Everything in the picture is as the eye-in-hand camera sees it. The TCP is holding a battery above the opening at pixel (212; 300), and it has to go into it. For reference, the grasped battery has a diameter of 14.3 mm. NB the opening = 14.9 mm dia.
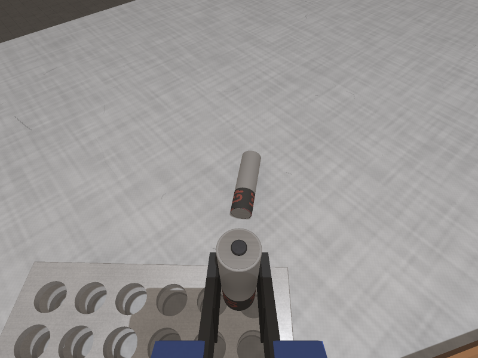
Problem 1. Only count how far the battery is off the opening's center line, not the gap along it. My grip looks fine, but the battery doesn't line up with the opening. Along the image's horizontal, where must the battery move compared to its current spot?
To the left of it.
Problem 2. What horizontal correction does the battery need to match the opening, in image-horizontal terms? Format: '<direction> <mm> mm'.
left 12.7 mm
